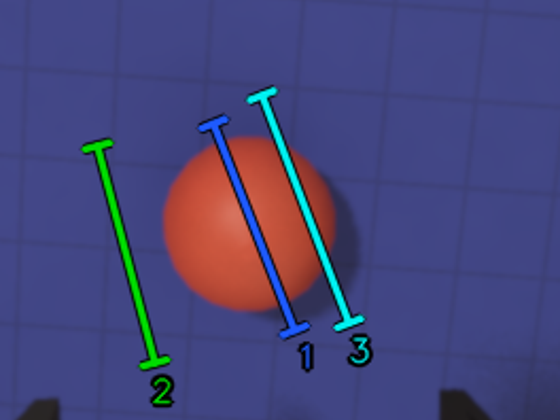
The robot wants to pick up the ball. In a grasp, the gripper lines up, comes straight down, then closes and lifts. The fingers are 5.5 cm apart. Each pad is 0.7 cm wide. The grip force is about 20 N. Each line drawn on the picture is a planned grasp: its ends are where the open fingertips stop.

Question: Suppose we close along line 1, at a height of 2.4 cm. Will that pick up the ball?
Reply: Yes.
